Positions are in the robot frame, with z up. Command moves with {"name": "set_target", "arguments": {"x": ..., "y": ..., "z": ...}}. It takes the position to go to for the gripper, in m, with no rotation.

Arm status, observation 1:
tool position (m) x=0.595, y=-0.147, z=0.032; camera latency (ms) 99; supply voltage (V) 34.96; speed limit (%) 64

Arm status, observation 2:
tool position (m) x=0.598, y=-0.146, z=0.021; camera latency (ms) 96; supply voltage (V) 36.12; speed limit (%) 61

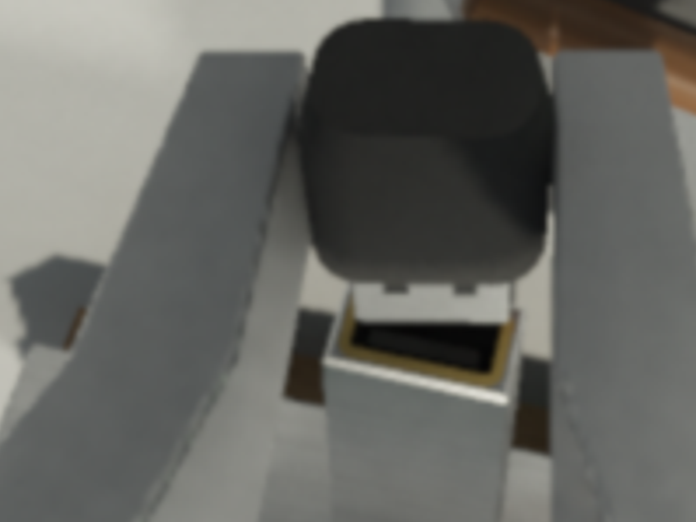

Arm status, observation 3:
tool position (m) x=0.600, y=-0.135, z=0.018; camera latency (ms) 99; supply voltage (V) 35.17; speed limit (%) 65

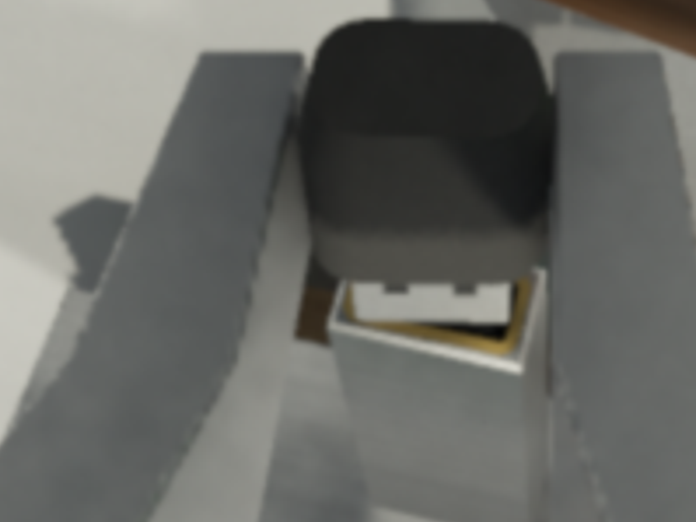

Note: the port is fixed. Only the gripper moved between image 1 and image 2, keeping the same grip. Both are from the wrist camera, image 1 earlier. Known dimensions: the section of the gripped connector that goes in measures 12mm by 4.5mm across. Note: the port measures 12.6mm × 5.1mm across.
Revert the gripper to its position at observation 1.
{"name": "set_target", "arguments": {"x": 0.595, "y": -0.147, "z": 0.032}}
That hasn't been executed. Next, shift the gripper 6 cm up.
{"name": "set_target", "arguments": {"x": 0.600, "y": -0.135, "z": 0.078}}
